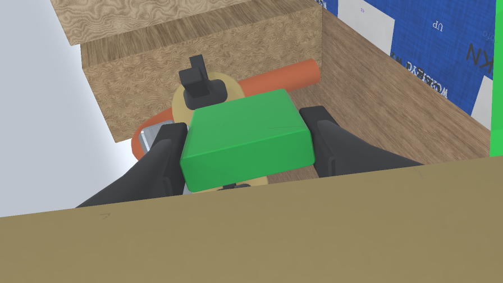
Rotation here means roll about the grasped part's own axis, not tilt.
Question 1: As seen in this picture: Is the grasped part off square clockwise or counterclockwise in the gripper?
Counterclockwise

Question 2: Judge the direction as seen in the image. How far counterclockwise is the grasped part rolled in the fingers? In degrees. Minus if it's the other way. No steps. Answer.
7

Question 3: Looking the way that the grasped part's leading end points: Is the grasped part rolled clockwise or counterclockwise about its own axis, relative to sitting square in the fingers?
Counterclockwise
